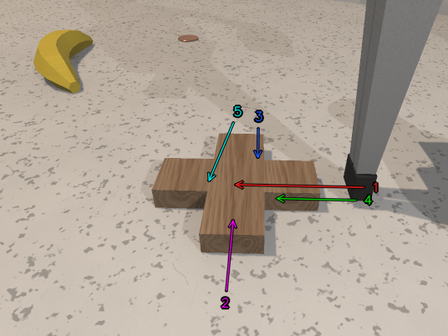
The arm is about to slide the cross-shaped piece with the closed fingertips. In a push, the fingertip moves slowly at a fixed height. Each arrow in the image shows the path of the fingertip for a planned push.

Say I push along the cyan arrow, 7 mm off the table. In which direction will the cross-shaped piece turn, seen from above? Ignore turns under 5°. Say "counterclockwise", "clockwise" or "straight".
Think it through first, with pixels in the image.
The push goes from (233, 122) to (209, 180).
In the image, it goes mostly down.
The center of mass is at (237, 183).
The push's line passes left of the center of mass.
Pushing down, left of the center of mass, turns it counterclockwise.
Answer: counterclockwise
